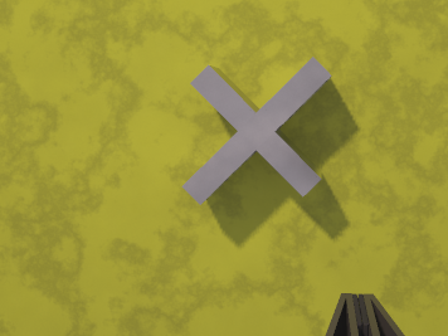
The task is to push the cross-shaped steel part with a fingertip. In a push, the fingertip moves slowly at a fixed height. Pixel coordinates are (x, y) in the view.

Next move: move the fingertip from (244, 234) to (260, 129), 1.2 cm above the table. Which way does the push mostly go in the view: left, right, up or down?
up

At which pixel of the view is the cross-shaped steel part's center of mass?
(259, 130)

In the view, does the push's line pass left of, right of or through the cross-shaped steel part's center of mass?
Through it

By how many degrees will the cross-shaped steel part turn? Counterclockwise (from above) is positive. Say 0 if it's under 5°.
0
